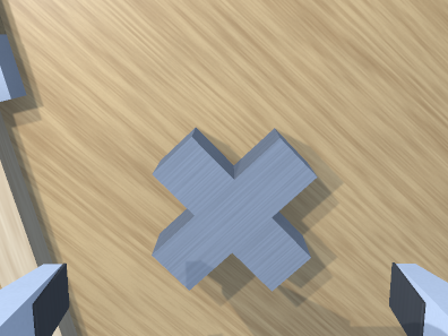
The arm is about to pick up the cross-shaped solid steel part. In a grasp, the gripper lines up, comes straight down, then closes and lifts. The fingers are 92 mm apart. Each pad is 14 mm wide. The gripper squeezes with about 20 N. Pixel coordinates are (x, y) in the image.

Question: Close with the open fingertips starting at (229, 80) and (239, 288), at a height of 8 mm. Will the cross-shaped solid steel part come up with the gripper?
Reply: Yes
